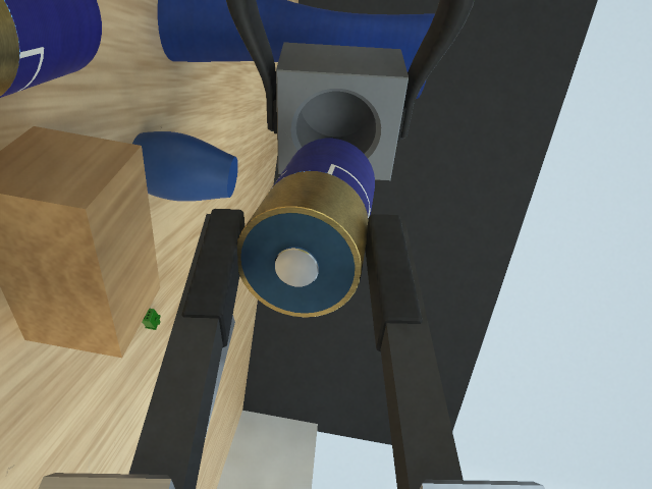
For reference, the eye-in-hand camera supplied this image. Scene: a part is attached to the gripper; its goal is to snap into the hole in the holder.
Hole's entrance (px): (335, 132)
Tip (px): (330, 181)
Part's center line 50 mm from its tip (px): (305, 245)
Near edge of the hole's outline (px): (337, 93)
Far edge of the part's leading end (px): (328, 221)
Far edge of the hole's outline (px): (334, 166)
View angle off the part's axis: 22°
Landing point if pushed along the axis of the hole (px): (331, 140)
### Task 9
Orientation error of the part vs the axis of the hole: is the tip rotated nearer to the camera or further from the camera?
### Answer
Further
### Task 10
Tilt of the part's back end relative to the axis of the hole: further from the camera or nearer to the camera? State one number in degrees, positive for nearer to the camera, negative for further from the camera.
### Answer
+13
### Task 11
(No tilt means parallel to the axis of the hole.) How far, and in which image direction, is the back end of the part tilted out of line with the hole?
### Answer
7° to the left
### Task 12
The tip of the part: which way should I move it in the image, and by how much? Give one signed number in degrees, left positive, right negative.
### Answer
7°
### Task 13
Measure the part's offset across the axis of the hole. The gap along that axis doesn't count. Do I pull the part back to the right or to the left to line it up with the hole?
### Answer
right
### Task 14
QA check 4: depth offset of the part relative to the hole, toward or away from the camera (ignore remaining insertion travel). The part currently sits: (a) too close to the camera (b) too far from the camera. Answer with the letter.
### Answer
b
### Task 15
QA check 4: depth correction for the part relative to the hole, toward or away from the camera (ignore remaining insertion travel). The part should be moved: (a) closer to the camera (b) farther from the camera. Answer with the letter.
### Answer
a
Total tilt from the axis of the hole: 15°
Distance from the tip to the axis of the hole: 4 mm
